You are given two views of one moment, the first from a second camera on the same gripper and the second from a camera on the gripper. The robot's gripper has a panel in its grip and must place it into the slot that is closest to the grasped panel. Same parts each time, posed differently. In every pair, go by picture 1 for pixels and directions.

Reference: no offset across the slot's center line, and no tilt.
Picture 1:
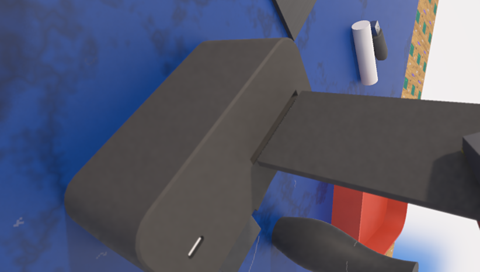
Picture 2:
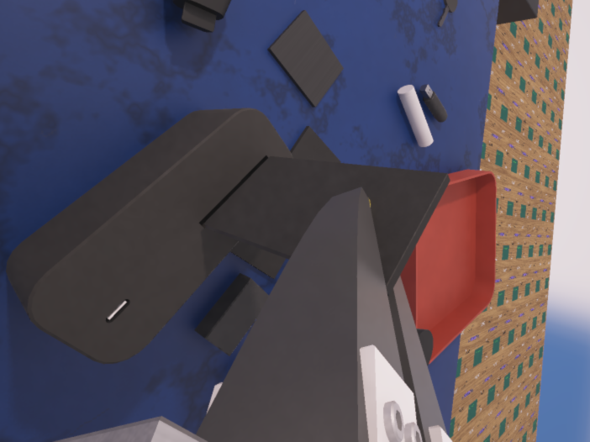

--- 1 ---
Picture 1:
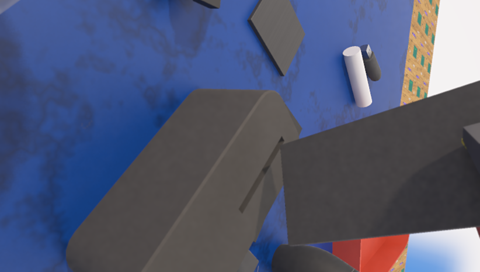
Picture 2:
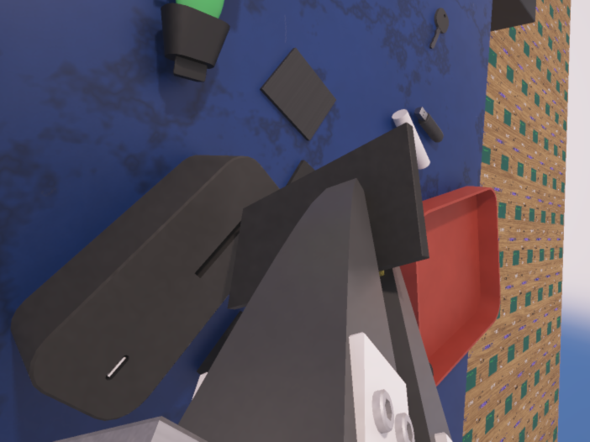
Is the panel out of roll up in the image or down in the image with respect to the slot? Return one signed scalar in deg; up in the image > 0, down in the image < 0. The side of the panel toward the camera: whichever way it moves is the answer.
-26
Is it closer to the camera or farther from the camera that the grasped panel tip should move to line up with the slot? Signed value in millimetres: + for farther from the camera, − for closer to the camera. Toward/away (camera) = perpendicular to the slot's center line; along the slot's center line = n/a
3.5
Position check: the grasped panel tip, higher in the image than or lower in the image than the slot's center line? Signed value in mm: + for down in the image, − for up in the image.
6.1
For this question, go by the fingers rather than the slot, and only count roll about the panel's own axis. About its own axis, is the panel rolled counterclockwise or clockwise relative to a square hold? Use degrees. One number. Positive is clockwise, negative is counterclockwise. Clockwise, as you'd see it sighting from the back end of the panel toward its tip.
-23
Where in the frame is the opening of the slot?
(263, 172)
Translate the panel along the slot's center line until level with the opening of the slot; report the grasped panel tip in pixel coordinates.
(255, 185)
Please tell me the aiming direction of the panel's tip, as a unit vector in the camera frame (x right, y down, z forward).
[-0.74, 0.29, 0.61]

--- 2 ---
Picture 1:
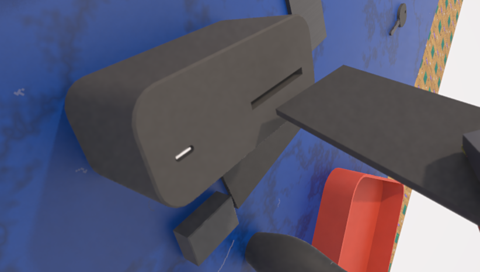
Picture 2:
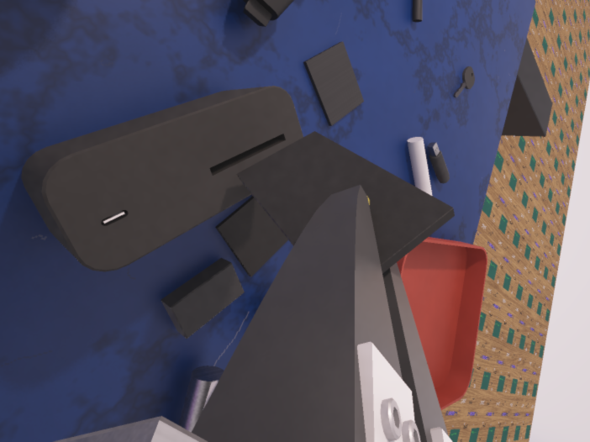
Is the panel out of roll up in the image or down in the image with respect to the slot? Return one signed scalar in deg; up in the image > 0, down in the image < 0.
-9
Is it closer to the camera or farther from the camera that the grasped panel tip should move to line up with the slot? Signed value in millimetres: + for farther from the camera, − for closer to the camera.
-6.9
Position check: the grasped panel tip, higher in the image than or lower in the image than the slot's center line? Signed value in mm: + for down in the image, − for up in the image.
-0.3
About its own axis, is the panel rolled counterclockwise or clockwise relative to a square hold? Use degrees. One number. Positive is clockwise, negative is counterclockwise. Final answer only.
9
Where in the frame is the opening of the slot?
(278, 86)
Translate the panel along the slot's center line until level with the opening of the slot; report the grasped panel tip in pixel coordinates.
(287, 86)
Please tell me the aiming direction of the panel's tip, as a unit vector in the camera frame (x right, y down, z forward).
[-0.54, -0.39, 0.74]
